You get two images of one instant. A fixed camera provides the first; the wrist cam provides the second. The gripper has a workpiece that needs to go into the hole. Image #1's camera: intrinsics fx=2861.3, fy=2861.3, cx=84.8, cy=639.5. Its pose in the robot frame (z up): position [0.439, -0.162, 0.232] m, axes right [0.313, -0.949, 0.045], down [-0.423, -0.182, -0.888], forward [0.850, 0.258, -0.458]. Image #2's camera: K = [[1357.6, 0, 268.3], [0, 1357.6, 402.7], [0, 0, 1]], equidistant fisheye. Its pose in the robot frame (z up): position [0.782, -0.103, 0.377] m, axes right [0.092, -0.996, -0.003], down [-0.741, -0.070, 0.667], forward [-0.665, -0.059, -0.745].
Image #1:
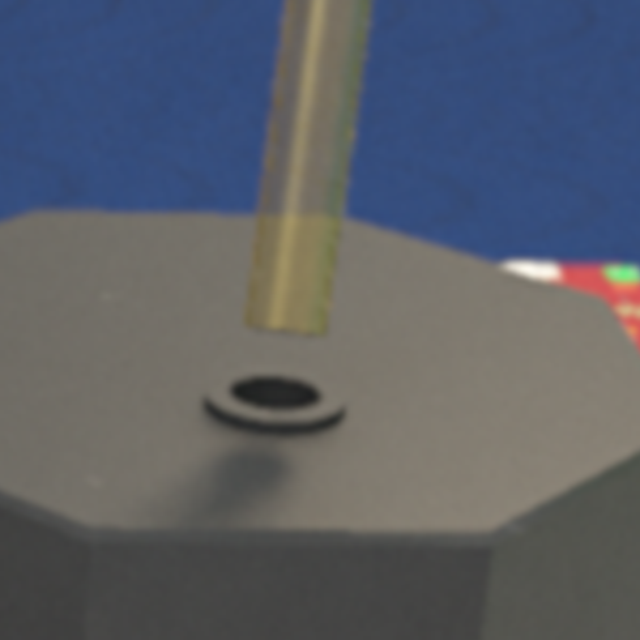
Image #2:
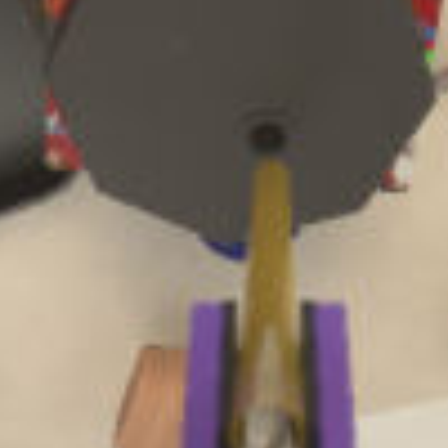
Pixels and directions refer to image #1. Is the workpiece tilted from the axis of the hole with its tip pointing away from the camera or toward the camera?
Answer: toward
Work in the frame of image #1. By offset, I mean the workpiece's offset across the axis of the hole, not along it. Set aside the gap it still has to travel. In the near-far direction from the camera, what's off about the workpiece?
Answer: It's too near the camera.
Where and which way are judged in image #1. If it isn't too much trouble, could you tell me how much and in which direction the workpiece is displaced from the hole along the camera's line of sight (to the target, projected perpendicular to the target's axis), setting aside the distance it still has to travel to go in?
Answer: 4.5 mm toward the camera
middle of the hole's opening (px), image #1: x=275, y=393
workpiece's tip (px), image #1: x=284, y=331
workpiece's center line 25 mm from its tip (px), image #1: x=328, y=5
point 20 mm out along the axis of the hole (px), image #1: x=295, y=150
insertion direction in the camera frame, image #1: [-0.05, 0.89, 0.46]
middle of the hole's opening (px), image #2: x=267, y=139
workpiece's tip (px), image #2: x=271, y=176
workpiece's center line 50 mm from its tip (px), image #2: x=270, y=222
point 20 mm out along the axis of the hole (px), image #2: x=266, y=194
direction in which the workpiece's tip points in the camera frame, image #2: [0.00, -0.31, 0.95]
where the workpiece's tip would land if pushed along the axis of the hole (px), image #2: x=271, y=157
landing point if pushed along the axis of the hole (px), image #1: x=277, y=414
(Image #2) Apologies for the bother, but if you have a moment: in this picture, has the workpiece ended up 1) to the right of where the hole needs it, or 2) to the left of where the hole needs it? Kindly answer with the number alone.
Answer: 1
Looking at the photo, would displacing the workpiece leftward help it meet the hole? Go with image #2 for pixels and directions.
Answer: Yes
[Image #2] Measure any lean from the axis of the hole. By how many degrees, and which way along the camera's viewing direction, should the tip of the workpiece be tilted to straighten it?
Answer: 24.0° toward the camera
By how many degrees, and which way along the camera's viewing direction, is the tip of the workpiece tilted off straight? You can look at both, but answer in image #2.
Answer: 24.0° away from the camera
